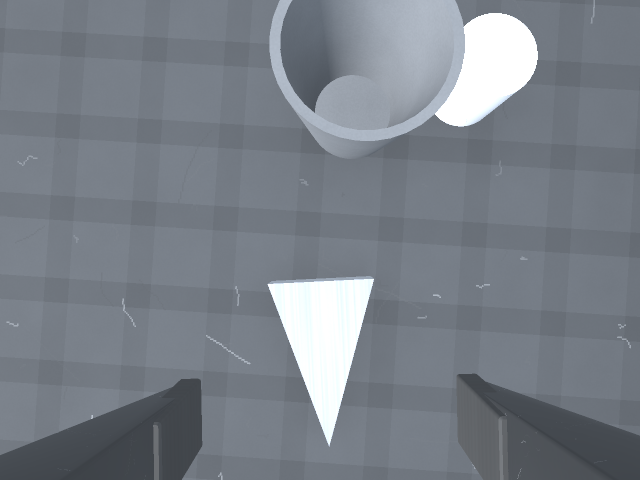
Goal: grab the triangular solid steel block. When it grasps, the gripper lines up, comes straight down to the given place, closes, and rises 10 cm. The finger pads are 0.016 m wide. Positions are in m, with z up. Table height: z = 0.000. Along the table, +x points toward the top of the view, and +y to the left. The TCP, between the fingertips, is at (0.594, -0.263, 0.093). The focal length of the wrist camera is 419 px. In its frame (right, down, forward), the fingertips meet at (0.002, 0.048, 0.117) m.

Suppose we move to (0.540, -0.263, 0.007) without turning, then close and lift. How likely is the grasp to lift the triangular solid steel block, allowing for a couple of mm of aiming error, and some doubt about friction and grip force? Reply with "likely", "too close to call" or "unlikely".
too close to call

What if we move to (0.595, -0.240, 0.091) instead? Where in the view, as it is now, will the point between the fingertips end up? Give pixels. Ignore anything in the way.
(246, 402)

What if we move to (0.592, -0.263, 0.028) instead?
(327, 354)

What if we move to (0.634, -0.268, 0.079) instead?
(344, 262)

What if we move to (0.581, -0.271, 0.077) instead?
(353, 429)

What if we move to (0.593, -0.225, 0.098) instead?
(186, 420)

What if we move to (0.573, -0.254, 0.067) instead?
(300, 441)

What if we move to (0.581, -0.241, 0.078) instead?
(256, 431)

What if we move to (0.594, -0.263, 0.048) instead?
(327, 363)
